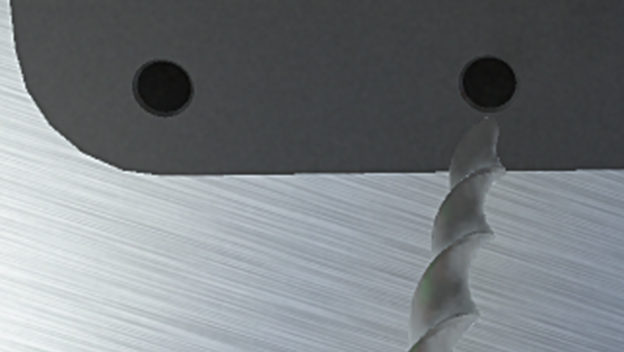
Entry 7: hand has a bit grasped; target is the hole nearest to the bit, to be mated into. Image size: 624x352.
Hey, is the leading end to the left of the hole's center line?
No
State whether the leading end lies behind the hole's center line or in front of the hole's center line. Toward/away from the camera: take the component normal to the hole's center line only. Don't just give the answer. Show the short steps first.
Leading end at (485, 140), hole at (489, 84)
Gap along the axis ≈ 8.9 mm
Pushed straight in, it lands at (494, 99)
Its miss has a component of 13.9 px away from the viewer
Scale that way ≈ 11.3 px/mm
Offset = 13.9 / 11.3 = 1.2 mm
Final answer: Behind
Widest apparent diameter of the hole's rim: 54 px
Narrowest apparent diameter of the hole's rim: 51 px
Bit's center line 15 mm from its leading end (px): (465, 225)
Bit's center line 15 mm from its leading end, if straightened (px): (465, 225)
